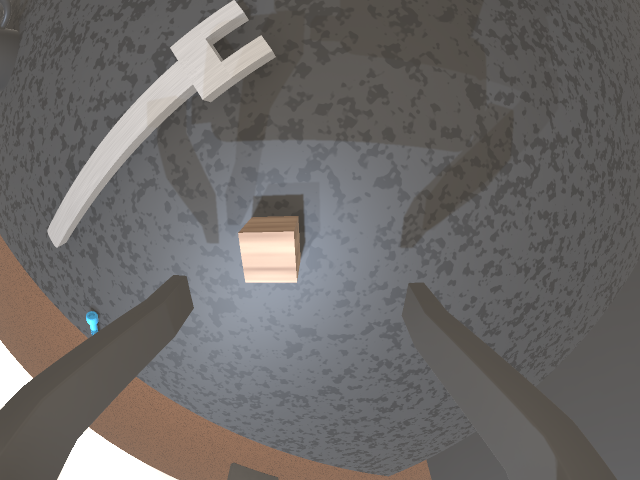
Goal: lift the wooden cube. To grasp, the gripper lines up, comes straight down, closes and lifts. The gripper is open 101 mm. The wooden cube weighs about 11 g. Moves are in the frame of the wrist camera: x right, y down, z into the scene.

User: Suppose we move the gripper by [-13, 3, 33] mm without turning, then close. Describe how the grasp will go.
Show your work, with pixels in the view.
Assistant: Open fingertips: [196, 286] and [365, 293]
Their height above the table: 13 mm
Way in: clear.
Between the pads: nothing. They close 4 mm to the side of it.
Answer: The fingers miss it, and close on air.
